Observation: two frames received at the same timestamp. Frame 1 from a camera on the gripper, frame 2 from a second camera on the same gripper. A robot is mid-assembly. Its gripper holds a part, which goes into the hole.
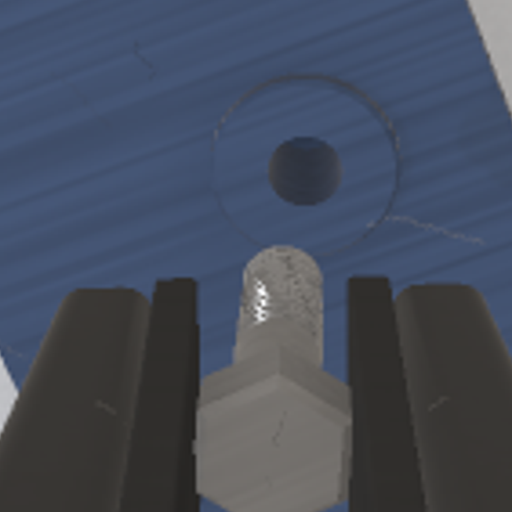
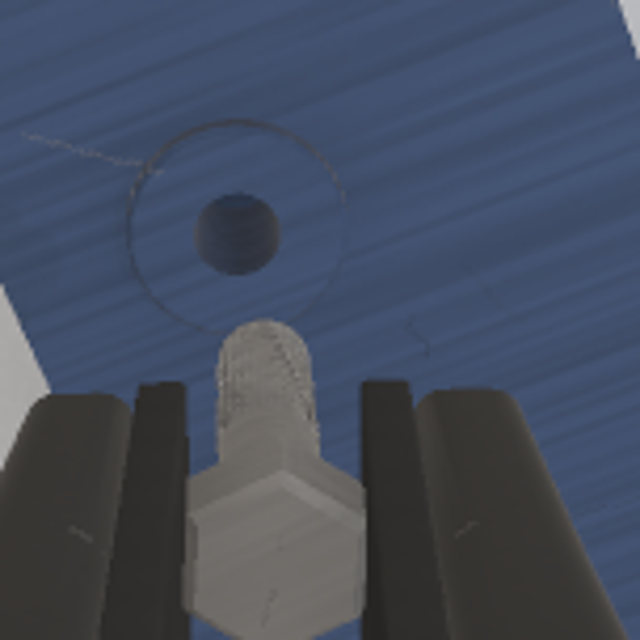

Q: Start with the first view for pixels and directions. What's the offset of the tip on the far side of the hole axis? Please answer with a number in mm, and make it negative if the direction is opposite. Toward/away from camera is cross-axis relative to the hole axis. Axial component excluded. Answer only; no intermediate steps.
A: 0.1
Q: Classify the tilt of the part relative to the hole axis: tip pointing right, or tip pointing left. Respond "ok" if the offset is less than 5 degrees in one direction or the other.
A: ok
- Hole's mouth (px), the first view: [305, 171]
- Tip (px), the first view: [282, 281]
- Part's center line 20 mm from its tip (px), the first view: [272, 458]
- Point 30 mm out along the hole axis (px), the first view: [298, 376]
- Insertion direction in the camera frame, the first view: [0.01, -0.23, 0.97]
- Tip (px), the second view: [263, 361]
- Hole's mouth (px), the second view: [237, 234]
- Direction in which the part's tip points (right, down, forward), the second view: [-0.05, -0.24, 0.97]
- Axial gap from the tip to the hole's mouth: 18.0 mm
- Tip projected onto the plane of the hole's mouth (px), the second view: [255, 233]
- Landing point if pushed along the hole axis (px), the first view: [289, 172]
